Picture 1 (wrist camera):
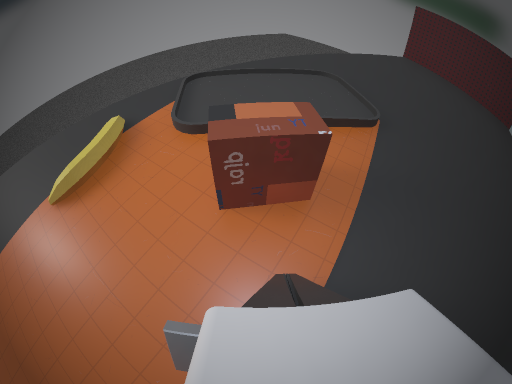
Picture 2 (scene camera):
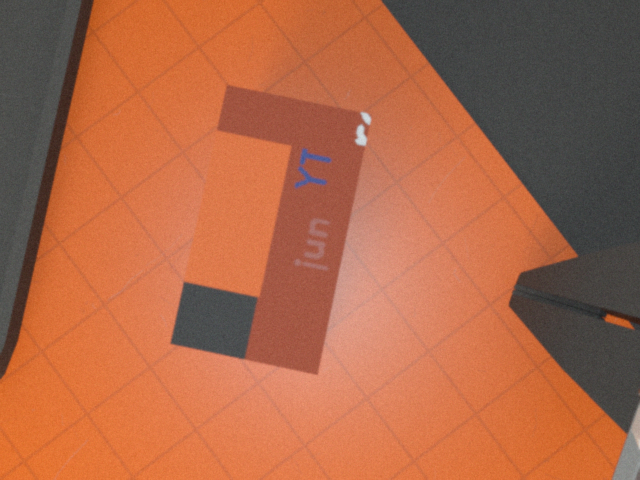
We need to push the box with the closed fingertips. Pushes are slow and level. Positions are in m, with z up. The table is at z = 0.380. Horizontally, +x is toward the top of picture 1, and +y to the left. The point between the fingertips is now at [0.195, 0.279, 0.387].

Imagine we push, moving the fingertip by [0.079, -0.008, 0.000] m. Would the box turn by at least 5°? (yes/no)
yes

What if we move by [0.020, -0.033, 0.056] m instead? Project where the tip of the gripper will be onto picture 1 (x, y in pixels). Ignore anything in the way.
[371, 189]
